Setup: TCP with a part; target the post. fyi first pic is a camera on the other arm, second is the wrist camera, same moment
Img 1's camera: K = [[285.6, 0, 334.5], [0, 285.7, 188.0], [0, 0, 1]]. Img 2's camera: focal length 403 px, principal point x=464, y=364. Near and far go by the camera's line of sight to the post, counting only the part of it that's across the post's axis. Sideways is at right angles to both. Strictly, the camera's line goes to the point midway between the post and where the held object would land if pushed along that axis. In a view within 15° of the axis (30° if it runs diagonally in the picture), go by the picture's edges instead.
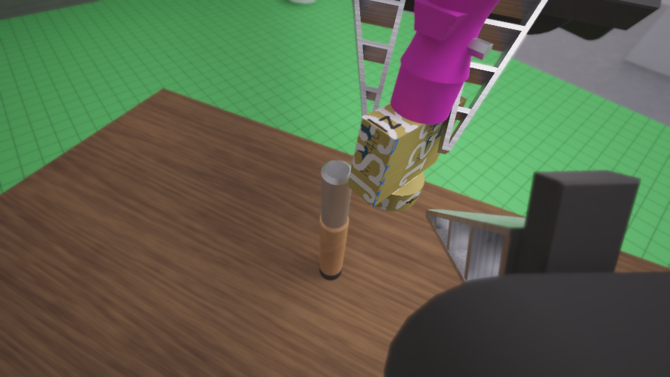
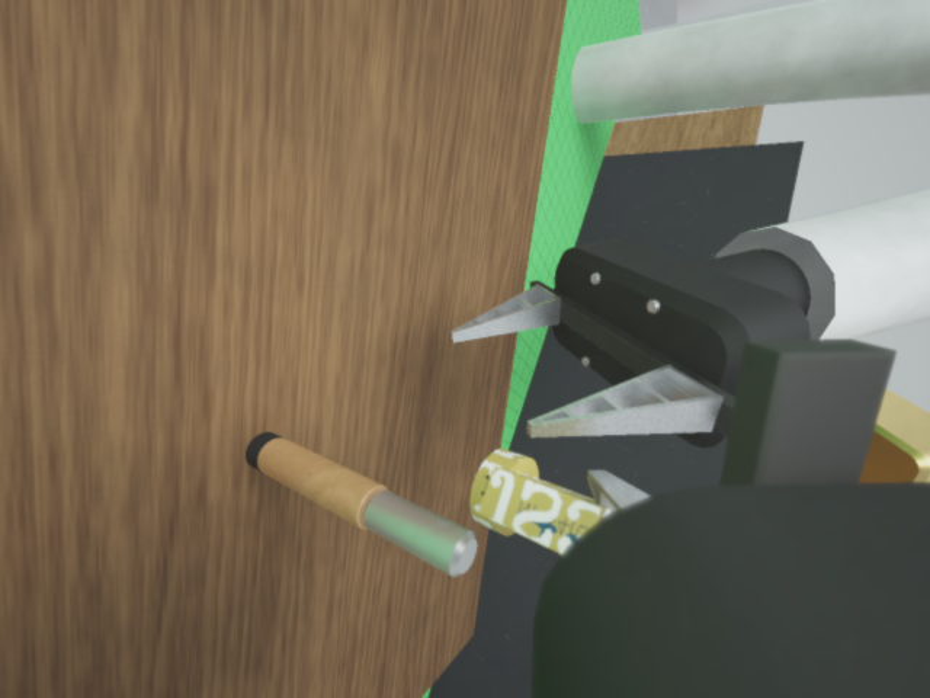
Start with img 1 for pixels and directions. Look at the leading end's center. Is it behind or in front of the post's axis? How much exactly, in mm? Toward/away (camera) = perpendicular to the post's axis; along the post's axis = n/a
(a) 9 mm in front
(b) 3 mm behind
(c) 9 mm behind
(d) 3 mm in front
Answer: a
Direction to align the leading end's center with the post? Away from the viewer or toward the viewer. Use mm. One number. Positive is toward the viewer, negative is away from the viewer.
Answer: -9
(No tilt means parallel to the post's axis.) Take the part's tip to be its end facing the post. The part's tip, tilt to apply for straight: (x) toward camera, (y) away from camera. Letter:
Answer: y
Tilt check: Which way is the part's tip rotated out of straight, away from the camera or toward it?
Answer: The tip is rotated 6° toward the camera.
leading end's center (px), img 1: x=388, y=189
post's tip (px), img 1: x=337, y=169
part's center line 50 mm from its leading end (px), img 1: x=431, y=75
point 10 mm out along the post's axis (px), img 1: x=338, y=153
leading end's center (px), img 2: x=492, y=485
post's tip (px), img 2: x=468, y=556
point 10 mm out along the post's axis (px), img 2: x=494, y=570
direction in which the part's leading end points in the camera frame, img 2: [-0.78, -0.16, 0.61]
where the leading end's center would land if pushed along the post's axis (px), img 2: x=483, y=481
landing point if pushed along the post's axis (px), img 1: x=386, y=194
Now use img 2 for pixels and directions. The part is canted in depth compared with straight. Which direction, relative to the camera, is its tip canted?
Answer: Away from the camera
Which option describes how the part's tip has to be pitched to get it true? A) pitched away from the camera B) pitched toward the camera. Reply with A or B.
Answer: B
